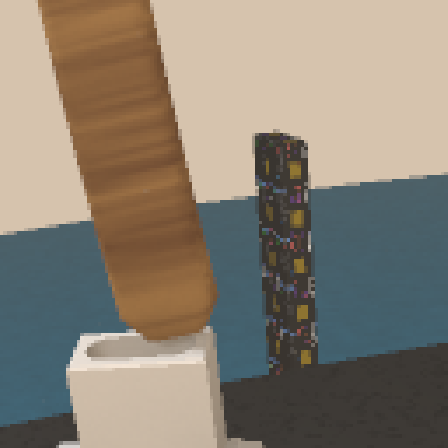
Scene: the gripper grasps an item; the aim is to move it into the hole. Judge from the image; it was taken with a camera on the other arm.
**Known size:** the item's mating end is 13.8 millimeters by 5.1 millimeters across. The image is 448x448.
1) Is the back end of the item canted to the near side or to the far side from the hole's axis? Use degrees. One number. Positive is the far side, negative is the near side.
5
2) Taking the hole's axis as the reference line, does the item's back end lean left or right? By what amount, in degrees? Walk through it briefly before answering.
Leading end at [176, 333]
30 mm back along its center line: [121, 119]
If it were straight, that would be at [152, 118]
The difference has a component of 30.6 px left
At about 7.97 px/mm, that's 30.6 / 7.97 = 3.8 mm
Its back end leans asin(3.8 / 30) = 7° that way, so its leading end points right
=> left, 7°
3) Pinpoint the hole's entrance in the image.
[140, 346]
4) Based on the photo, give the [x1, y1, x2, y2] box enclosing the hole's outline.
[86, 333, 195, 359]
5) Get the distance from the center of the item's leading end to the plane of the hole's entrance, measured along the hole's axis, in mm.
0.8 mm
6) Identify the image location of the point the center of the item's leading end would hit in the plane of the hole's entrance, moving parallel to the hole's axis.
[177, 338]
